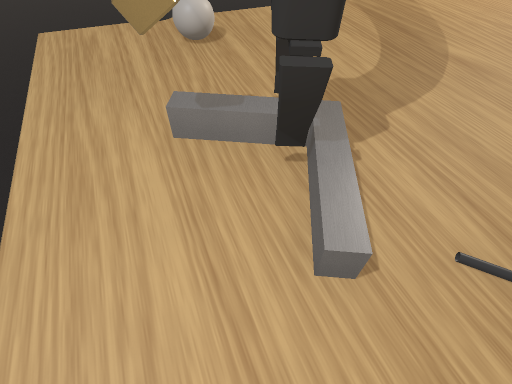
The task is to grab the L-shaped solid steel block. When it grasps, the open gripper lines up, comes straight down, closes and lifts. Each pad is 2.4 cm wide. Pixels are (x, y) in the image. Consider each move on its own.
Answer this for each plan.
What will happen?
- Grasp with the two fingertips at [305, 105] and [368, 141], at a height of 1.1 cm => It slips out as the fingers close.
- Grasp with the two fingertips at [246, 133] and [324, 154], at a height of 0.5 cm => A finger hits the L-shaped solid steel block on the way in.
